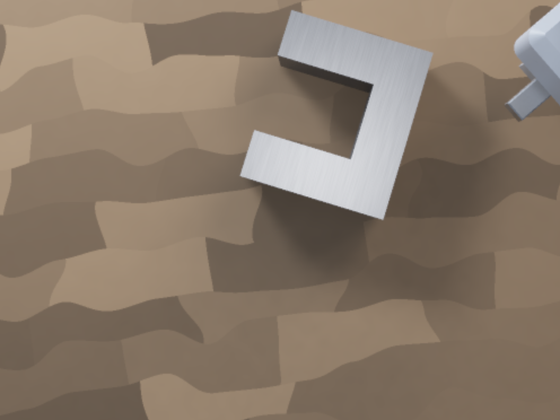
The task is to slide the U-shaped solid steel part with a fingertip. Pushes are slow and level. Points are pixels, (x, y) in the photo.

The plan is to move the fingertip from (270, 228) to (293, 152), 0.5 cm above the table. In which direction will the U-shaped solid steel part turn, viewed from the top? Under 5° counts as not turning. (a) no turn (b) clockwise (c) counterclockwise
b
